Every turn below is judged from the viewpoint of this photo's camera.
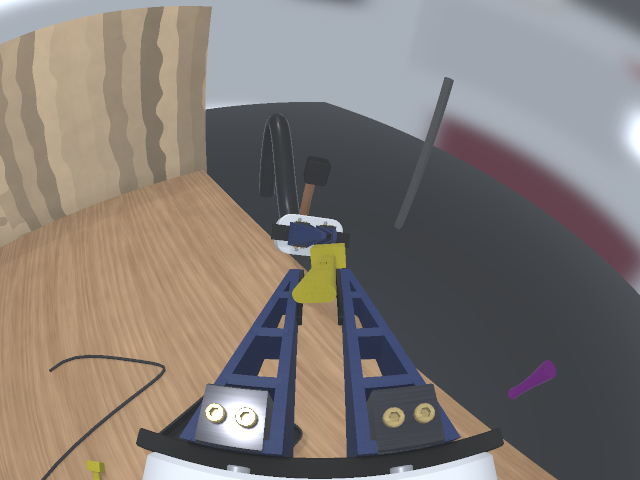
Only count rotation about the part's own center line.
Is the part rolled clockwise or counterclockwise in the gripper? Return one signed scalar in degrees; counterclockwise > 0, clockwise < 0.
5

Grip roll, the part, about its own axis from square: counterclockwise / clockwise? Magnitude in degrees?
5 degrees counterclockwise
